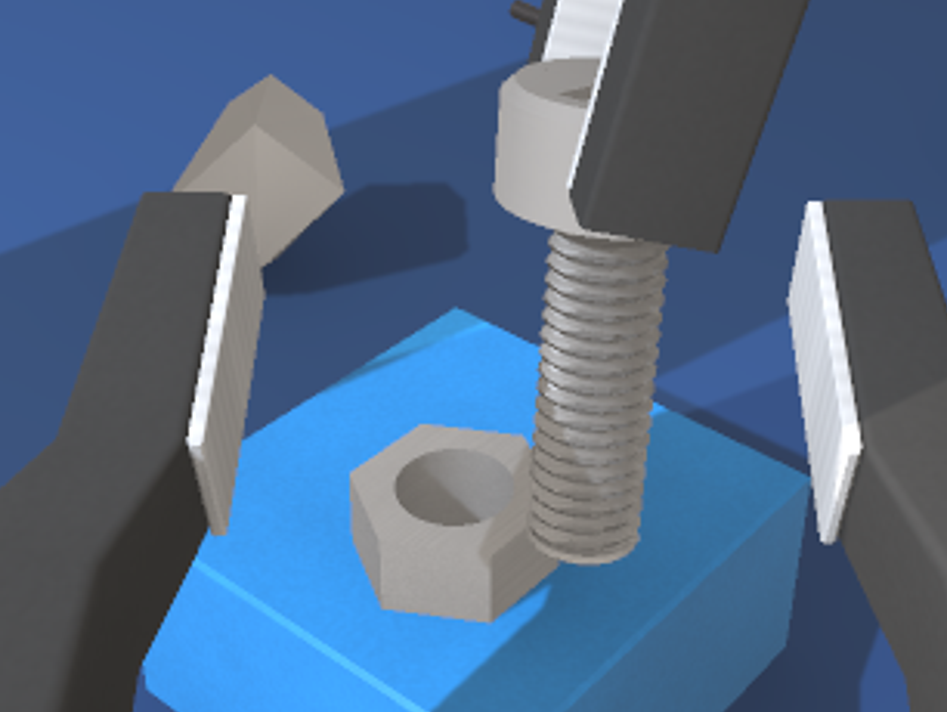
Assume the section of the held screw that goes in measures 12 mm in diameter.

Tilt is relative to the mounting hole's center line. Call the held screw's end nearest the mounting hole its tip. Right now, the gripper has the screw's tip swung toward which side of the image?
Left
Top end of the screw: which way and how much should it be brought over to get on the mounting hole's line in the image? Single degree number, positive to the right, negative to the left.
-3°
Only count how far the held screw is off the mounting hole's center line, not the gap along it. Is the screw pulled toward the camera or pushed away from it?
pulled
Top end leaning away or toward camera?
away
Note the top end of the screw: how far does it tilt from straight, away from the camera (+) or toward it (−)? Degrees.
10°
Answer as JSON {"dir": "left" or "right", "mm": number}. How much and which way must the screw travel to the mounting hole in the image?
{"dir": "left", "mm": 13.7}
